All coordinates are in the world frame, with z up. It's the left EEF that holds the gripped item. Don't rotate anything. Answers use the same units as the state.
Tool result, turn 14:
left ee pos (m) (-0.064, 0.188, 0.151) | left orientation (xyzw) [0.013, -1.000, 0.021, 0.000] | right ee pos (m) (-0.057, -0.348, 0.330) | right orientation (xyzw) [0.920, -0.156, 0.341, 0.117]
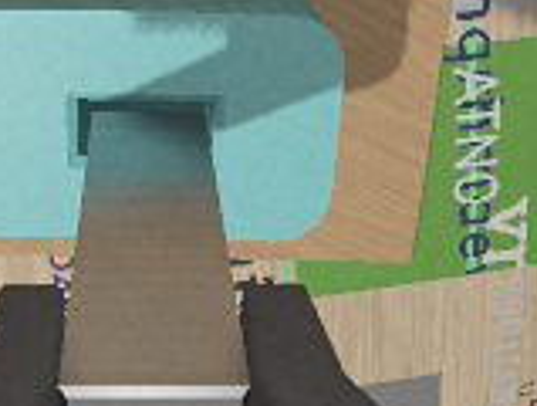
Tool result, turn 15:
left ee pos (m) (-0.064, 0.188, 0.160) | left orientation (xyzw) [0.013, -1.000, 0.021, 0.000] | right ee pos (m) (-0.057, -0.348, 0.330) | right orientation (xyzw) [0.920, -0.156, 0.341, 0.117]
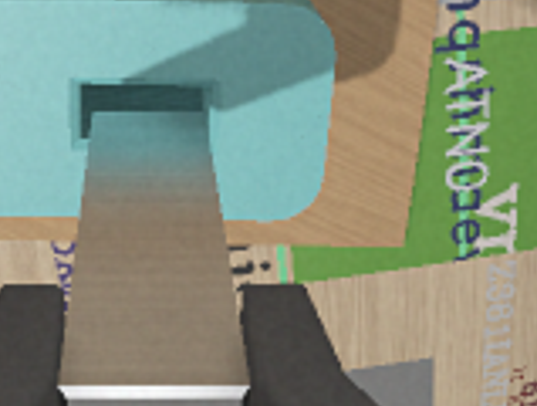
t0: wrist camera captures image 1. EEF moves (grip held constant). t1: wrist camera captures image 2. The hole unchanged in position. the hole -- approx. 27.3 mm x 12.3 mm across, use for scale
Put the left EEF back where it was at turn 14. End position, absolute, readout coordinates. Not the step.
(-0.064, 0.188, 0.151)
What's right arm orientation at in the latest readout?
[0.920, -0.156, 0.341, 0.117]
